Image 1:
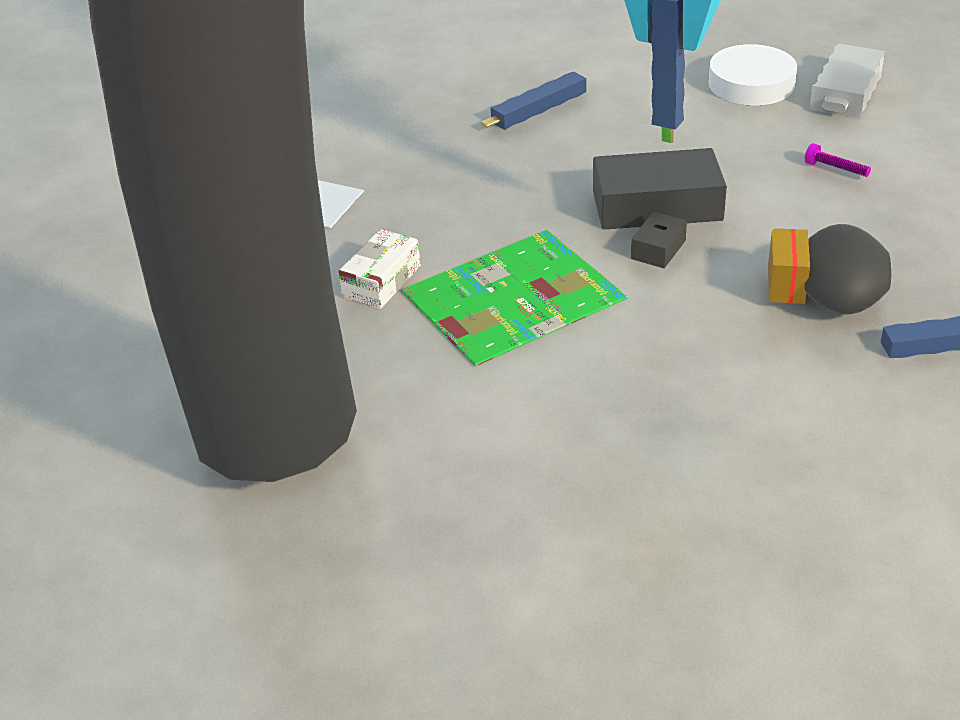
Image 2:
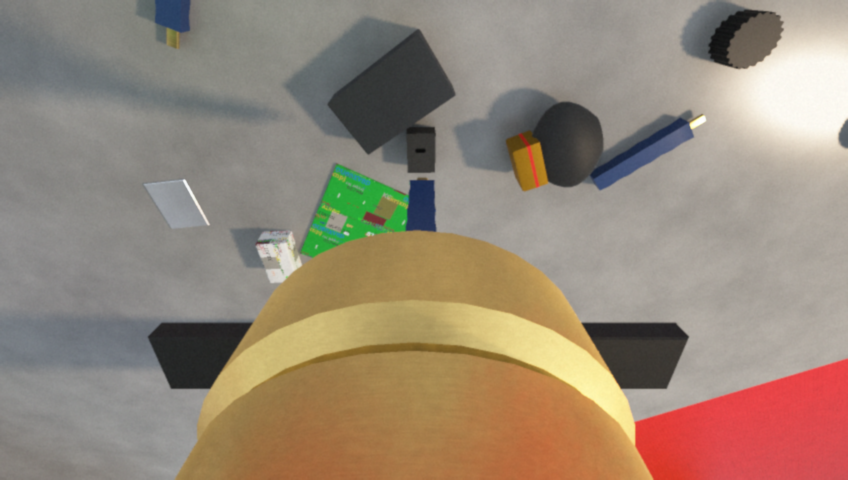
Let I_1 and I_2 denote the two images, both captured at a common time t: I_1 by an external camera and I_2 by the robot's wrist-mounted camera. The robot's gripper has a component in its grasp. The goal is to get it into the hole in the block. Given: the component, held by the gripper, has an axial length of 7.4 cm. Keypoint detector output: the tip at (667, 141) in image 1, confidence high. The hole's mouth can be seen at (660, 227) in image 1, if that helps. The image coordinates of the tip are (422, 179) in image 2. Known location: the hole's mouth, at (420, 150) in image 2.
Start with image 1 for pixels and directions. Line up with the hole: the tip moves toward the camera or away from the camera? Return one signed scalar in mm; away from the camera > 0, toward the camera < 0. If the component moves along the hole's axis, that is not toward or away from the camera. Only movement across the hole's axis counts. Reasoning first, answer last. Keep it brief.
Image 1: tip at (667, 141), hole at (660, 227)
Image 2: tip at (422, 179), hole at (420, 150)
Let g be the gap along the axis, d the offset away from image 1's camera, and s the offset to the right in image 1
s ≈ 1.4 mm
In image 1 it looks 41.1 mm out along the axis: 0.82 g + 0.57 d = 41.1
In image 2 it looks 14.8 mm out along the axis: 0.38 g - 0.87 d - 0.31 s = 14.8
Solving: g = 47.8 mm, d = 3.4 mm
Answer: -3.4
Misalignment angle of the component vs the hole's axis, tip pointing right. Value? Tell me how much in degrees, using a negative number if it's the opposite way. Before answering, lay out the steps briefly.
Tip at (667, 141)
50 mm back along its center line: (668, 45)
If it were straight, that would be at (672, 45)
The difference has a component of 4.0 px left
At about 2.22 px/mm, that's 4.0 / 2.22 = 1.8 mm
Its back end leans asin(1.8 / 50) = 2° that way, so its tip points right
Answer: 2
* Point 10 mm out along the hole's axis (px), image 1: (661, 210)
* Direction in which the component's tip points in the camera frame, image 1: [0.08, 0.77, 0.64]
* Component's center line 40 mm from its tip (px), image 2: (421, 220)
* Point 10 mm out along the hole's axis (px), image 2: (420, 157)
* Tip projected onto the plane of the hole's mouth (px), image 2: (420, 145)
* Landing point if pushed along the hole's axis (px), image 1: (663, 223)
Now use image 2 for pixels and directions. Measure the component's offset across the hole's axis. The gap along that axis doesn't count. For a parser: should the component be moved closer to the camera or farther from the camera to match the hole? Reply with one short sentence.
It should be moved farther from the camera.
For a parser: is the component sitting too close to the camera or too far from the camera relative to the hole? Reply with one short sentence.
It is too close to the camera.
